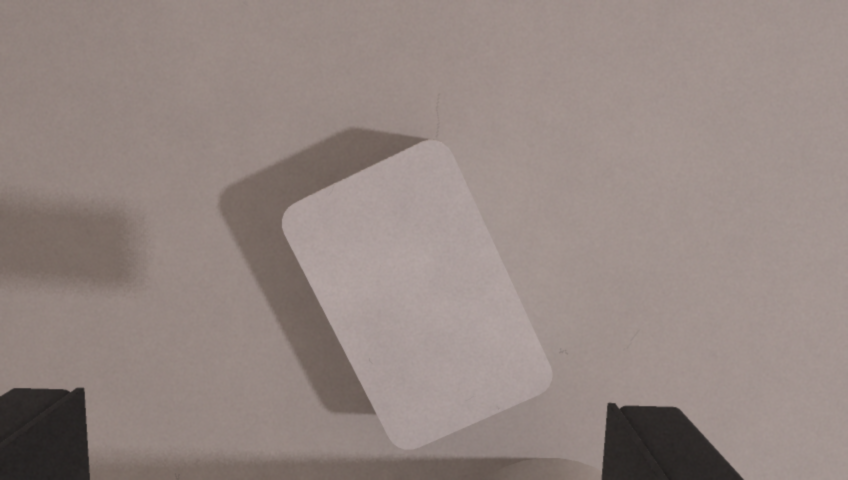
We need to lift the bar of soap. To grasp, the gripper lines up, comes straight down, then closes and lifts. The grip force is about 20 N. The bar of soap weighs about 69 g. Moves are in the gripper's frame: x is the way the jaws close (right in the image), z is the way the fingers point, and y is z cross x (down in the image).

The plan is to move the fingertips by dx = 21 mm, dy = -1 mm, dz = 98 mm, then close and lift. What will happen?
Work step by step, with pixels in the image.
Open fingertips: (336, 287) and (583, 294)
Their height above the table: 13 mm
Way in: a finger hits the bar of soap at (328, 319).
Answer: A finger hits the bar of soap on the way in.
